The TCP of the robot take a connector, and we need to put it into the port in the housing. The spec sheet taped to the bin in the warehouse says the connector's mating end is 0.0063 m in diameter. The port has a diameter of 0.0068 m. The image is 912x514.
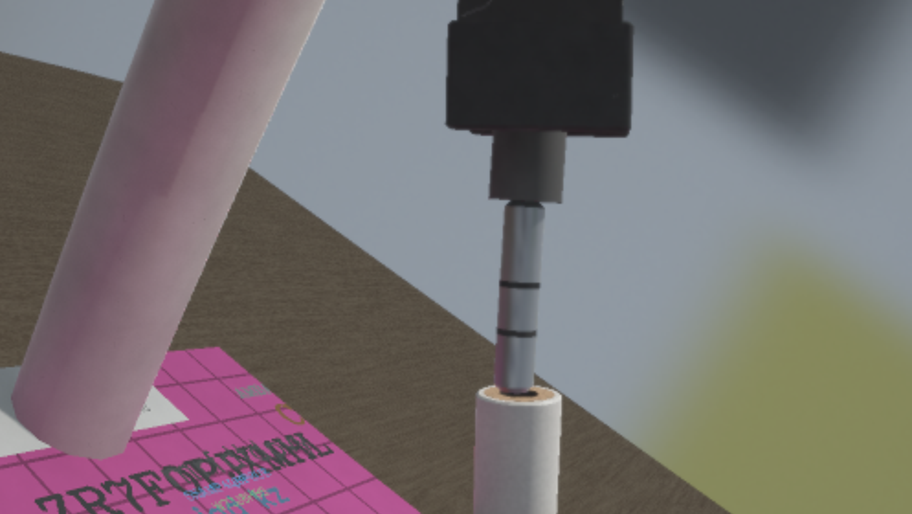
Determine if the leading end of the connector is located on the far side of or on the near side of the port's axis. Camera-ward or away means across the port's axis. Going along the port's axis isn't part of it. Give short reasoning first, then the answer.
Tip at (513, 390), port at (519, 393)
Gap along the axis ≈ 3.0 mm
Pushed straight in, it lands at (512, 408)
Its miss has a component of 15.2 px to the near side
Scale that way ≈ 1.4 px/mm
Offset = 15.2 / 1.4 = 10.9 mm
Answer: near side

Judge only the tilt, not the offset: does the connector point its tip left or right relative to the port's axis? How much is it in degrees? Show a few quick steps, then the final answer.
Tip at (513, 390)
30 mm back along its center line: (525, 201)
If it were straight, that would be at (520, 200)
The difference has a component of 4.8 px right
At about 6.45 px/mm, that's 4.8 / 6.45 = 0.7 mm
Its tail end leans asin(0.7 / 30) = 1° that way, so its tip points left
Answer: 1 degree left

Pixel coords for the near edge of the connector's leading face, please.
(513, 393)

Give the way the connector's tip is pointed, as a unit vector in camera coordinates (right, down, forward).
[-0.07, 0.98, 0.16]

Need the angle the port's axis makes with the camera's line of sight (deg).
77

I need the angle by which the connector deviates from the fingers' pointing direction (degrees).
4
